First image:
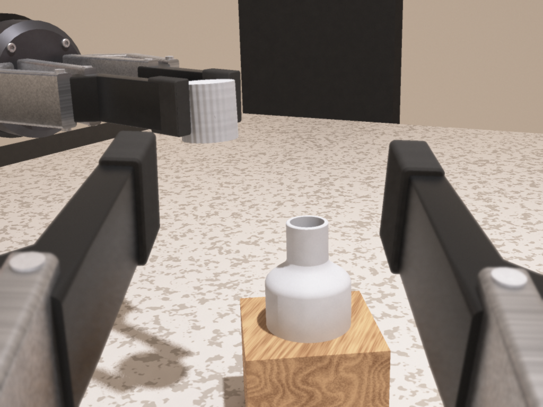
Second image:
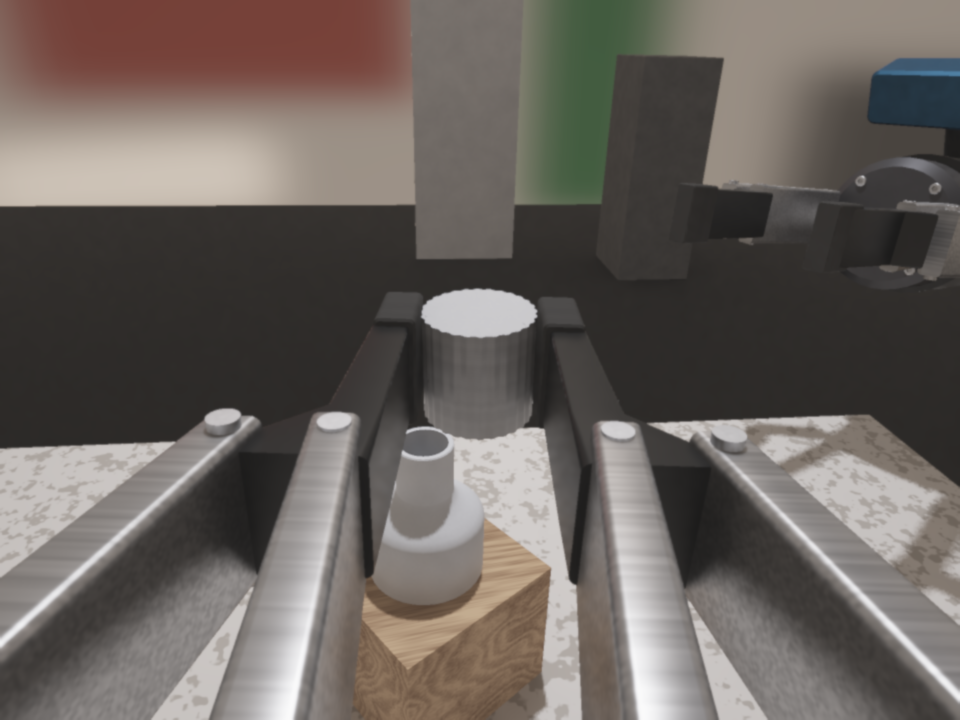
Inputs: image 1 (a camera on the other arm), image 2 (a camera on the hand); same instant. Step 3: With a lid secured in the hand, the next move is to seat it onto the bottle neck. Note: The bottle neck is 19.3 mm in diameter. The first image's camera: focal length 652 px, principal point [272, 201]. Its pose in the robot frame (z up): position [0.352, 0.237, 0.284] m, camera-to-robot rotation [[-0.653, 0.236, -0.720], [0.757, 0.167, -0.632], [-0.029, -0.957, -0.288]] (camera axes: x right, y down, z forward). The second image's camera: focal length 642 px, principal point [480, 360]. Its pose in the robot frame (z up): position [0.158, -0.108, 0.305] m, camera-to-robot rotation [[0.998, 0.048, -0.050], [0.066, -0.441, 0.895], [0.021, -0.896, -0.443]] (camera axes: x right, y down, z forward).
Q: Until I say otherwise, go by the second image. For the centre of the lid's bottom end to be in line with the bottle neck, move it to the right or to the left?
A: Left

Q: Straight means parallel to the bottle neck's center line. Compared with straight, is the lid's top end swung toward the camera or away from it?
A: The top end is swung toward the camera.

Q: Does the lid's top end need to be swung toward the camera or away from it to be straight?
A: The top end needs to be swung away from the camera.

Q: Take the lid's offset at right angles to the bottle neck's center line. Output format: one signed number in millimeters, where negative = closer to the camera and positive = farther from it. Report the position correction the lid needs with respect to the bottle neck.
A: 42

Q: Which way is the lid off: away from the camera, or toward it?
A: toward
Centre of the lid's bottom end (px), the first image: [210, 138]
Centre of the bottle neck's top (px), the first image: [307, 221]
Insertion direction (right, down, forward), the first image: [0.03, 0.96, 0.29]
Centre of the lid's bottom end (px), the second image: [478, 408]
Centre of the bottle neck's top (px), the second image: [424, 442]
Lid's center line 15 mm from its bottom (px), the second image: [478, 353]
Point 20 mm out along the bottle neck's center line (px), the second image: [423, 388]
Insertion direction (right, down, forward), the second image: [-0.02, 0.90, 0.44]
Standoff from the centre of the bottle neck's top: 37 mm
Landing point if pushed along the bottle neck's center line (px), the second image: [475, 530]
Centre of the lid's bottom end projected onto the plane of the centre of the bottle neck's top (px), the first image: [214, 216]
